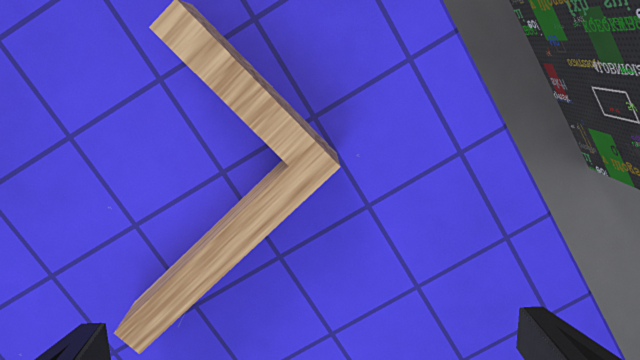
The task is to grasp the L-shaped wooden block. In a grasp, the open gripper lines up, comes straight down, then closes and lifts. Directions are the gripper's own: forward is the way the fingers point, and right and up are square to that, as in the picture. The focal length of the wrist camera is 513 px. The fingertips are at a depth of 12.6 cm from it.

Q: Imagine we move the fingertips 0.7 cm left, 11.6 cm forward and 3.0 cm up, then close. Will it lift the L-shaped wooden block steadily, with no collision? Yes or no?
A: Yes

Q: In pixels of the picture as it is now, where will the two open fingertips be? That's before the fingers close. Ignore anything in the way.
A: (180, 137) and (403, 130)
